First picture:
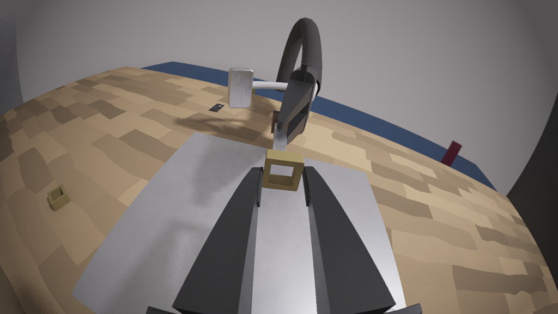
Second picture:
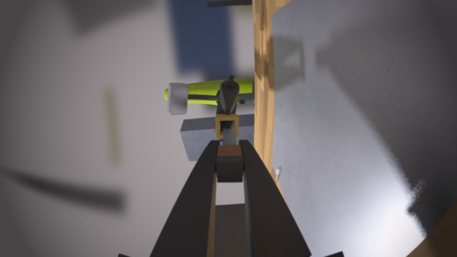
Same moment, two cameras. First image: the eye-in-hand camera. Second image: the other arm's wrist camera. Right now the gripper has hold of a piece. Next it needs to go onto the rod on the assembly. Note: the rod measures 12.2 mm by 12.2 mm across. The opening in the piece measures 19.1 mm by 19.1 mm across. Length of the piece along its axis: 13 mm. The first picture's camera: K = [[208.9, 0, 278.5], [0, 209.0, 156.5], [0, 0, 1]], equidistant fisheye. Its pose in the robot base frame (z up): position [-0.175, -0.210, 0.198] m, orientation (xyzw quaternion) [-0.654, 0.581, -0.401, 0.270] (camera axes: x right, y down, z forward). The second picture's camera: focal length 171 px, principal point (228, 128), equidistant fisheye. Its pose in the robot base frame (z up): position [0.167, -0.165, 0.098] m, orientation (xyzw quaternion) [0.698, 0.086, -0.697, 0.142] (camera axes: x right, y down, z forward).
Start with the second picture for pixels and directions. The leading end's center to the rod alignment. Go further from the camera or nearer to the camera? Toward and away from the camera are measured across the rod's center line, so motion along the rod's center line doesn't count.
Nearer

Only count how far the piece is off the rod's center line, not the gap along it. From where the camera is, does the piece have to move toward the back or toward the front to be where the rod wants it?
front

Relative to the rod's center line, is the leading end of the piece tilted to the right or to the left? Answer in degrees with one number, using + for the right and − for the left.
0

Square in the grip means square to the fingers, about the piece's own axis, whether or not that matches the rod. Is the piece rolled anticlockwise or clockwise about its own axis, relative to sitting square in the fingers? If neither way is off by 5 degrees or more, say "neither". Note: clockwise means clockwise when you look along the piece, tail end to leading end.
Clockwise
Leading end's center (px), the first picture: (282, 165)
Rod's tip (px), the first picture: (279, 151)
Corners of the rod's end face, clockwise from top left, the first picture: (275, 146), (284, 147), (283, 155), (274, 154)
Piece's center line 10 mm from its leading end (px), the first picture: (282, 173)
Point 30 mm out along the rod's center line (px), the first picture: (279, 171)
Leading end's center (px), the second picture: (227, 127)
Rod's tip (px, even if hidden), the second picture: (229, 133)
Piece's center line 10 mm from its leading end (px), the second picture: (227, 125)
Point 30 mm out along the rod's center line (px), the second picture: (229, 125)
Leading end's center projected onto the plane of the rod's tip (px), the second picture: (227, 135)
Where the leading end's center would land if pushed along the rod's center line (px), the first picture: (281, 149)
